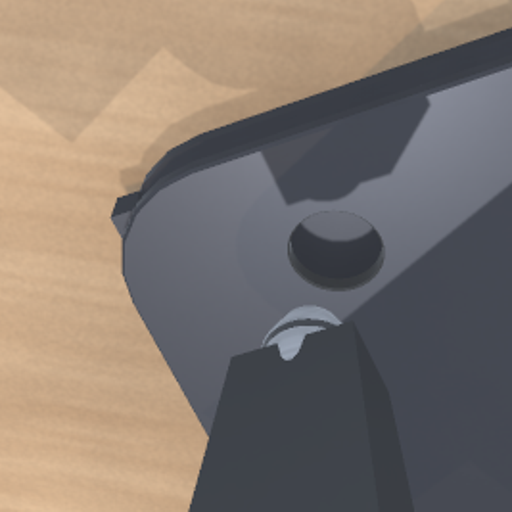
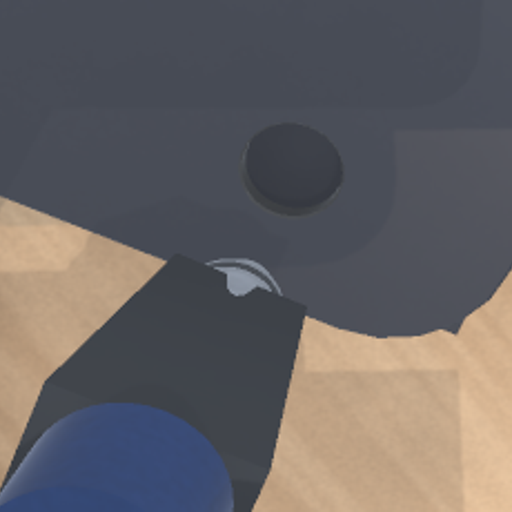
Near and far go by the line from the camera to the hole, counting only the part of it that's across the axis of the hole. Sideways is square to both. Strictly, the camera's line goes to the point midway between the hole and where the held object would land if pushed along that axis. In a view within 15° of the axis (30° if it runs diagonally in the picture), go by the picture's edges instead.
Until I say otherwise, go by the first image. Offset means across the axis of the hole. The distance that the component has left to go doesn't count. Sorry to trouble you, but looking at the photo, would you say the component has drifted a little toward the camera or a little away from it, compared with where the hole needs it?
toward
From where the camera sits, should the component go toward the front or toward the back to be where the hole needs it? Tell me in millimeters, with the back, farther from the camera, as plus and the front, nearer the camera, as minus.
+3.0 mm
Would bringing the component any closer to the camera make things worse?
Yes
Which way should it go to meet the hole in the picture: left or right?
Right
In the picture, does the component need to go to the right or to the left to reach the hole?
It needs to go to the right.
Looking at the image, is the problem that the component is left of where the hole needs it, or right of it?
It's left of it.
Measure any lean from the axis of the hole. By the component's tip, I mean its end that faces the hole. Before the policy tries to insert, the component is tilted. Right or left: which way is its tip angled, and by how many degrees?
Left, 2 degrees
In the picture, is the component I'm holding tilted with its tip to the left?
Yes
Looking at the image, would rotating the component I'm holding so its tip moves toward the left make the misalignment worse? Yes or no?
Yes
